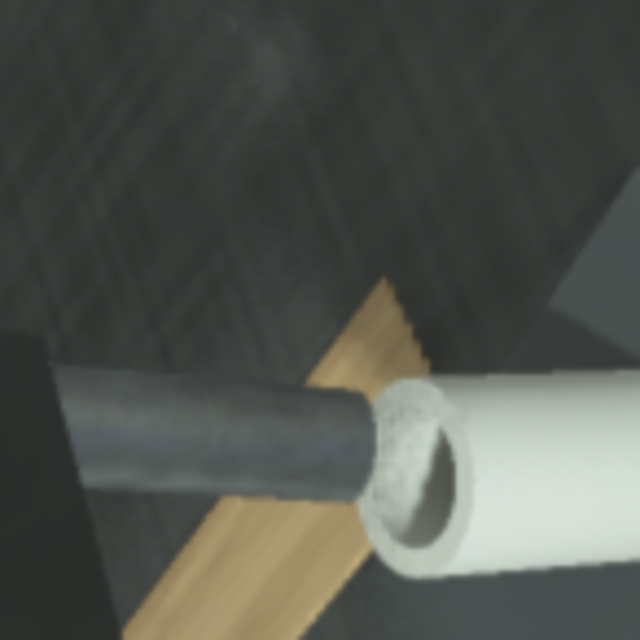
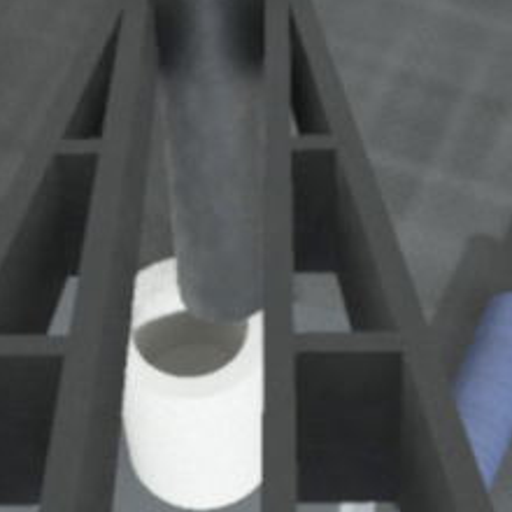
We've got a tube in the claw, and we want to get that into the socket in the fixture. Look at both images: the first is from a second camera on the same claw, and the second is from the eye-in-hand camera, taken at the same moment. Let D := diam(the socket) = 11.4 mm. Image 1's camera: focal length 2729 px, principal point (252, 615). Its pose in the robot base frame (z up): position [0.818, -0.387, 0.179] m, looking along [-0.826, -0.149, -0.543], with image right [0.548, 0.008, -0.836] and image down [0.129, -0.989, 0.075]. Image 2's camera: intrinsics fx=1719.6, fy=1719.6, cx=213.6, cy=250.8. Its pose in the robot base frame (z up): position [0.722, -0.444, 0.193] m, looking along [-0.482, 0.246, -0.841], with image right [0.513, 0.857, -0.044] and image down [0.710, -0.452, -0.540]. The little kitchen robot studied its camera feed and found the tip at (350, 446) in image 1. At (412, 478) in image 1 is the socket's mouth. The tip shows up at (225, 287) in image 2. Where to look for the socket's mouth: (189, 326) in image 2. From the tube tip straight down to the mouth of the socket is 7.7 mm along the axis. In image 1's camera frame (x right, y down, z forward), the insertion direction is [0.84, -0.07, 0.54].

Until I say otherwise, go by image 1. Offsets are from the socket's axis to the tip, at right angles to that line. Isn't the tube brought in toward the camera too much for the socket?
Yes
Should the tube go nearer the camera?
No
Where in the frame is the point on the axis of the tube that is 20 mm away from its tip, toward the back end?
(107, 429)
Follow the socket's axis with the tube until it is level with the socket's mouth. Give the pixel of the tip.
(430, 442)
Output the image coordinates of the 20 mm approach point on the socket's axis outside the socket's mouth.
(197, 490)
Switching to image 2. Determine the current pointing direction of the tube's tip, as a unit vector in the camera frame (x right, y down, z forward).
[0.04, 0.68, 0.73]
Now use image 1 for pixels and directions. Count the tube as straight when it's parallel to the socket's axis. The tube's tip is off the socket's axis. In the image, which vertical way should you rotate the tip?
Up
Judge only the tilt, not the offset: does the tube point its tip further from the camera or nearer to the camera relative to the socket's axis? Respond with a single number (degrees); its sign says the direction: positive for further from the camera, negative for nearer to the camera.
-8
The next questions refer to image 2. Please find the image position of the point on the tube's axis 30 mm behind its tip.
(211, 34)
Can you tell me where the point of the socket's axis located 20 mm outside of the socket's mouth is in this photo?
(176, 209)
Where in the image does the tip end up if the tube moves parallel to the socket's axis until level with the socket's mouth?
(228, 328)
